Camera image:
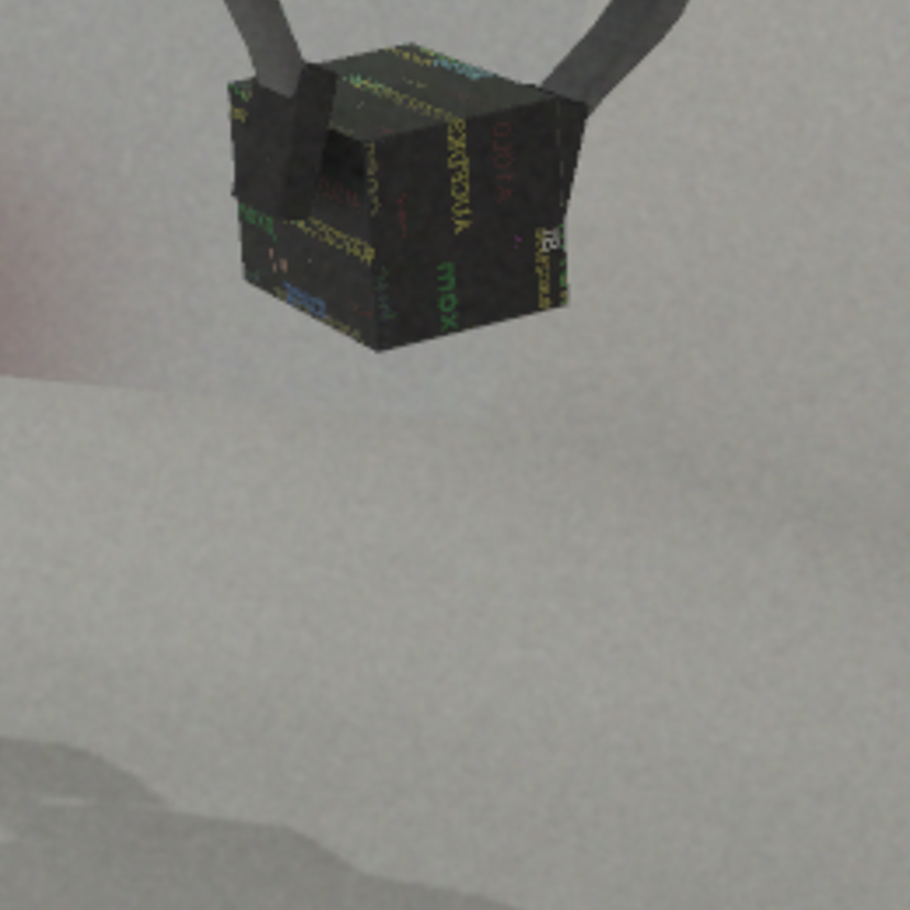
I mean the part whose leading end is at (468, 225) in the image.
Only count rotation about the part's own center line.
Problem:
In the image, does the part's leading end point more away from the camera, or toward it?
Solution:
Toward
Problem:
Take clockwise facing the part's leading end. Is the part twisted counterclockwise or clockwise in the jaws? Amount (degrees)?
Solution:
Counterclockwise, 18 degrees
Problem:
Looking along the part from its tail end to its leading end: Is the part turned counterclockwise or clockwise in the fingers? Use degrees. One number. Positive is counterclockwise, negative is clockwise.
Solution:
-18
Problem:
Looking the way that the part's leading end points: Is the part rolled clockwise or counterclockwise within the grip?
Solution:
Clockwise
